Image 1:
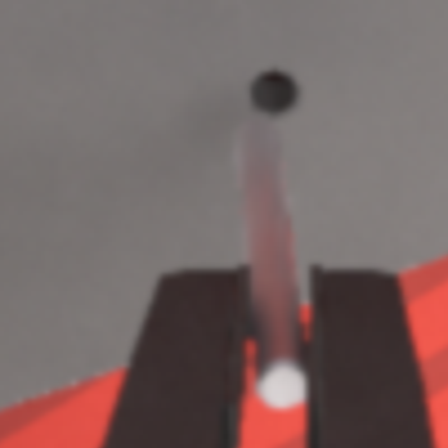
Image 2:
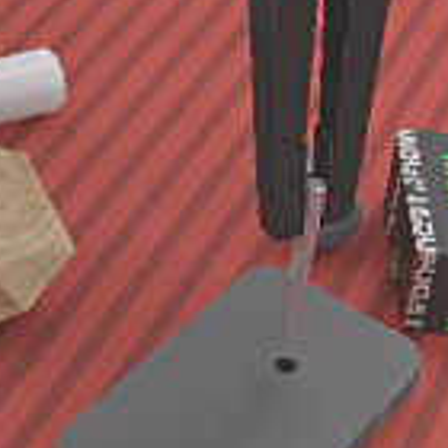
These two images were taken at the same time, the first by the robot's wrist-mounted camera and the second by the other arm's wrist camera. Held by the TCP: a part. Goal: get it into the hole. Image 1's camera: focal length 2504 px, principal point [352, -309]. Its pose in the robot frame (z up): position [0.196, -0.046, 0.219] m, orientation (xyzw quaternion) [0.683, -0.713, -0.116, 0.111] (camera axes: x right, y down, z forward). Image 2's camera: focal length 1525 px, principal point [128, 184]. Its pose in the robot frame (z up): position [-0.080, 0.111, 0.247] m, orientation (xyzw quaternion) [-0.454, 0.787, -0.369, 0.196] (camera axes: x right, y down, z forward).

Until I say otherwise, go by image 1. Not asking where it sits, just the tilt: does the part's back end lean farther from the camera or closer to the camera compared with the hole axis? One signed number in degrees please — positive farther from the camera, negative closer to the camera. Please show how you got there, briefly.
If it were straight, the part would be seen about 29° from end-on
It's seen about 27° from end-on
Its back end leans 29 - 27 = 2° closer to the camera, so its tip points farther from the camera
Final answer: -2
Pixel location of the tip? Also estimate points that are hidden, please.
[257, 136]
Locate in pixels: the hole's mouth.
[273, 94]
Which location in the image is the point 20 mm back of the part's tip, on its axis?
[268, 247]
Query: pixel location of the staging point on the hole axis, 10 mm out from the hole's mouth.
[270, 147]
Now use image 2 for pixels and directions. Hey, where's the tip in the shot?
[284, 340]
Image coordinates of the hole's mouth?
[286, 363]
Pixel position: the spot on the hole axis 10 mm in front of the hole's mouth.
[290, 330]
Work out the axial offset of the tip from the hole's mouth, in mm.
7.9
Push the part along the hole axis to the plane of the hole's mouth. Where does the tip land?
[281, 366]
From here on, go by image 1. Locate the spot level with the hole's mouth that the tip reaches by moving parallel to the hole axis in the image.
[260, 95]
